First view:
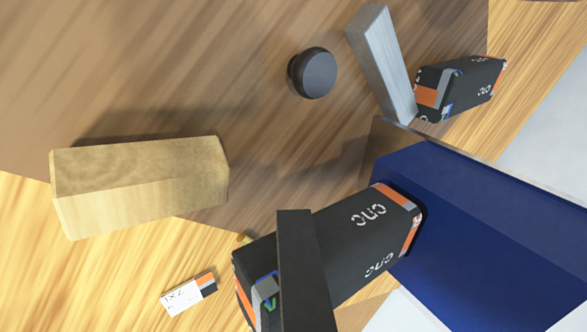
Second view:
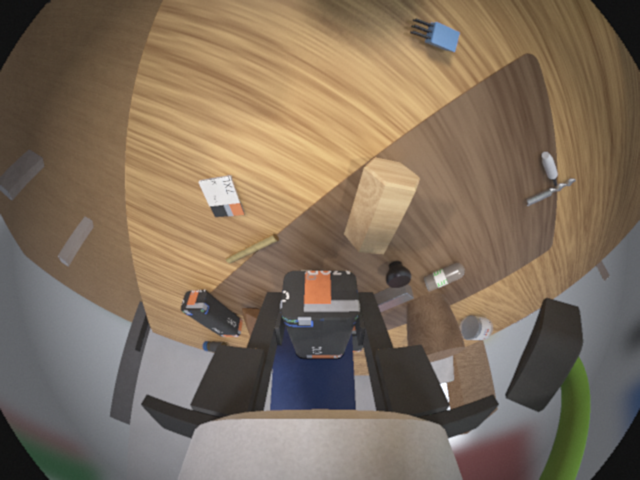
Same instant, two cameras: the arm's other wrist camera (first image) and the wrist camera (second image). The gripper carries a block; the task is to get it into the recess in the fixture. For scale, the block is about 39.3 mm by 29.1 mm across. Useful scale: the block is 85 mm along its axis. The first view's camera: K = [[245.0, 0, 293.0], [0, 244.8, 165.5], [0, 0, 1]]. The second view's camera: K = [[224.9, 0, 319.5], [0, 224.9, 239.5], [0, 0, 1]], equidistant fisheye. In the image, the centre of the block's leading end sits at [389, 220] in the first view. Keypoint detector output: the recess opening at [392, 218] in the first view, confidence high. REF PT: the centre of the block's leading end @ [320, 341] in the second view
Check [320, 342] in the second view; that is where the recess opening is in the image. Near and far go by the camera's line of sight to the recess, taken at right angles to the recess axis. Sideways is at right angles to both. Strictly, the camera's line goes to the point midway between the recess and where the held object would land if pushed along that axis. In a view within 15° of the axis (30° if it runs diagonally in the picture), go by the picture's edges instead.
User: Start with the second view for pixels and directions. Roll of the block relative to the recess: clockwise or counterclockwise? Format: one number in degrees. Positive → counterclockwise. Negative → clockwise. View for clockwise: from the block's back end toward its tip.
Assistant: 0
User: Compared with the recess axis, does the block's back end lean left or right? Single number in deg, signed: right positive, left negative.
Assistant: 0
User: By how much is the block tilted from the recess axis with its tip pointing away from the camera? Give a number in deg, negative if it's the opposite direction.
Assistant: 0
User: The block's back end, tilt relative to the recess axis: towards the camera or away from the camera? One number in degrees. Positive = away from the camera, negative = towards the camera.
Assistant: 0
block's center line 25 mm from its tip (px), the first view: [357, 239]
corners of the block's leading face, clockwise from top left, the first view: [377, 180], [423, 210], [400, 260], [363, 228]
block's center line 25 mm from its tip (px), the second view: [320, 331]
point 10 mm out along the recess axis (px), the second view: [319, 338]
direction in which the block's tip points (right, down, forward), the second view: [0.00, 0.68, 0.74]
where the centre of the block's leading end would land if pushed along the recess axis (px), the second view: [320, 342]
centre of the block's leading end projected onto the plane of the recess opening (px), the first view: [393, 218]
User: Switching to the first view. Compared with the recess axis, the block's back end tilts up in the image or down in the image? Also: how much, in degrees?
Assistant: 0 deg
